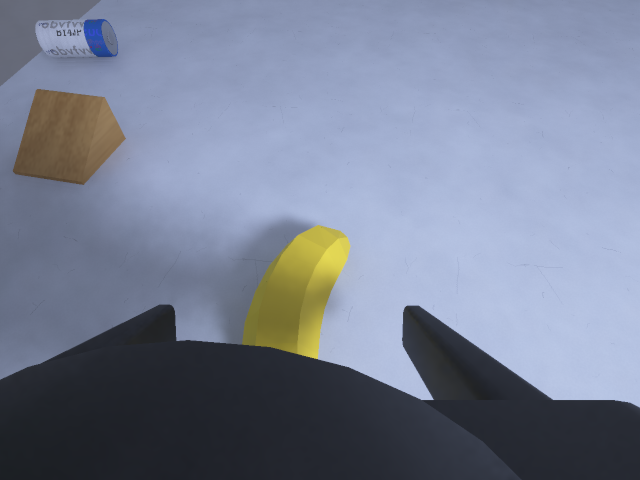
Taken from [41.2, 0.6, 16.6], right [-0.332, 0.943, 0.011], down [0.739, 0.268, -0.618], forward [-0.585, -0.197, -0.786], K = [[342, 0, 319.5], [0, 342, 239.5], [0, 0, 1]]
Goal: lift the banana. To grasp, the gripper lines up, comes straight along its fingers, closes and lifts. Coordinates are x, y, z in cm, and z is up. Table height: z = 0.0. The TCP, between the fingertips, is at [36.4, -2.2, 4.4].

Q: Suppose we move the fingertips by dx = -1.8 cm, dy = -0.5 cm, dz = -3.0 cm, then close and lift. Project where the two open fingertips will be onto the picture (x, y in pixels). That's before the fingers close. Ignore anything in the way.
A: [208, 315] and [386, 315]

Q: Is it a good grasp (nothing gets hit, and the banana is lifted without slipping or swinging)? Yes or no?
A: Yes
